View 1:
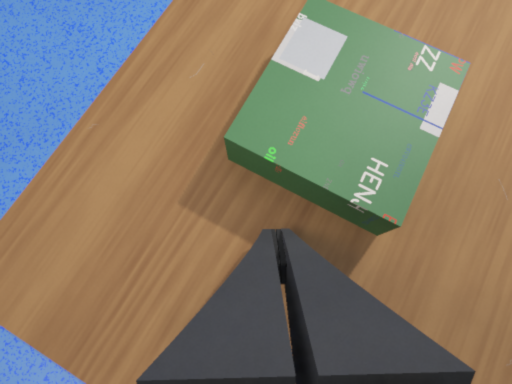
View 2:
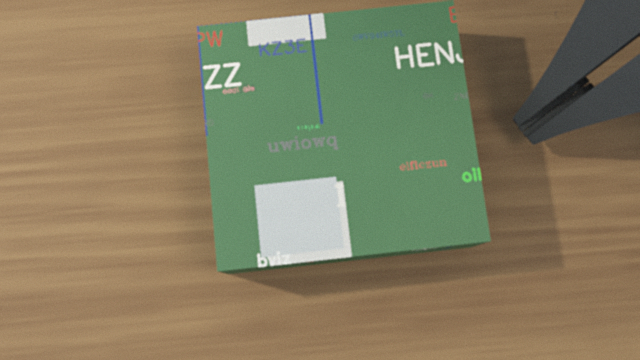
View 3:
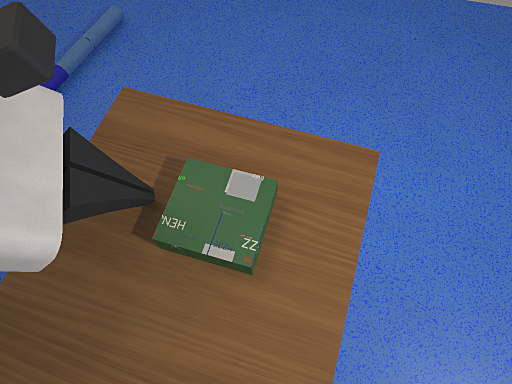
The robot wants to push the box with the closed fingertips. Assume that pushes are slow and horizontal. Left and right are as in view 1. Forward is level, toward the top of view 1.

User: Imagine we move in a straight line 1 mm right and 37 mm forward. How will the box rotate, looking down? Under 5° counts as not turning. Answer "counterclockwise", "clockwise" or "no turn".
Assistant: clockwise
